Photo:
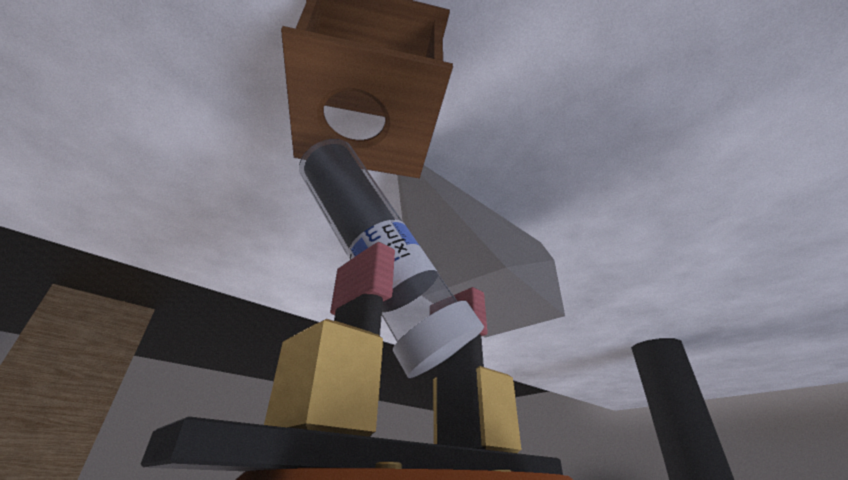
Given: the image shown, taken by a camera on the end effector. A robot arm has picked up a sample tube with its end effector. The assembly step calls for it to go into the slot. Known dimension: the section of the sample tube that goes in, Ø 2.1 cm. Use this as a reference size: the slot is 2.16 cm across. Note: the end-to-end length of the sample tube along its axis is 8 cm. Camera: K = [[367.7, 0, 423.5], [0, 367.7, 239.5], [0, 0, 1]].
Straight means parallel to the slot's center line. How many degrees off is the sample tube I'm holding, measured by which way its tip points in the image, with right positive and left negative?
-32°

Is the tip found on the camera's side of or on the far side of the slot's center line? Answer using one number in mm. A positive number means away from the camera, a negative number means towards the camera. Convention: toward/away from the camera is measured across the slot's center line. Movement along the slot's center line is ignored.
14.1
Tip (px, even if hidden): (325, 160)
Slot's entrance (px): (354, 120)
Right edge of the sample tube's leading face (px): (349, 157)
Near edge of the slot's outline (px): (360, 94)
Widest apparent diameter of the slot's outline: 63 px
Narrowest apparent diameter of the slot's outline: 49 px
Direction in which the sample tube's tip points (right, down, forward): [-0.53, -0.75, 0.40]
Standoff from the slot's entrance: 8.4 mm
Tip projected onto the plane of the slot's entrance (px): (329, 144)
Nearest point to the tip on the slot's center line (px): (351, 136)
